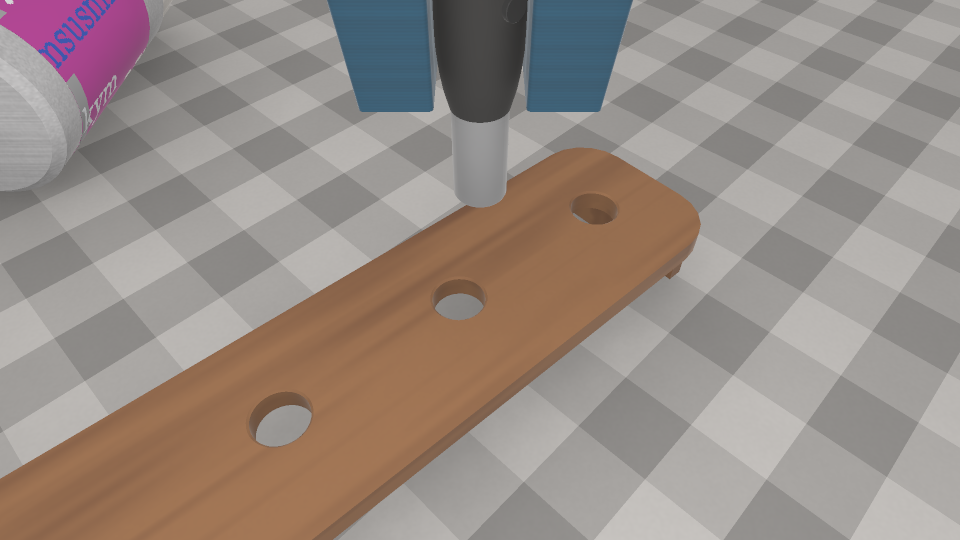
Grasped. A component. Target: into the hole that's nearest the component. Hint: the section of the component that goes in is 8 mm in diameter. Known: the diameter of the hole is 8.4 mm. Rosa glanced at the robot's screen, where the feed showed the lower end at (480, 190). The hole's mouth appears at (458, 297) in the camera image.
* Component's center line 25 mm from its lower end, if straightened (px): (479, 35)
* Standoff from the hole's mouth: 14.3 mm
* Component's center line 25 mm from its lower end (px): (480, 35)
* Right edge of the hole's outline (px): (485, 297)
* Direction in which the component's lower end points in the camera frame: [0.00, 0.67, 0.74]

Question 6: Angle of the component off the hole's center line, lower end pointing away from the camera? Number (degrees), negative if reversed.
0.0

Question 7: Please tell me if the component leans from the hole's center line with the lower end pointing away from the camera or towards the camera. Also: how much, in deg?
0.0 degrees
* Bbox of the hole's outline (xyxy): [432, 277, 485, 318]

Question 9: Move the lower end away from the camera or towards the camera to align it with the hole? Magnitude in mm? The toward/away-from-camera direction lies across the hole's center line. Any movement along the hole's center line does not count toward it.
Towards, 9.1 mm

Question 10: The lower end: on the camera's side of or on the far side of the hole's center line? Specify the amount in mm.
Far side, 9.1 mm
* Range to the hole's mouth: 10.3 cm
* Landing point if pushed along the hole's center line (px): (480, 255)
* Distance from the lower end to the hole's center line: 9.8 mm
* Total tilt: 0.1 degrees
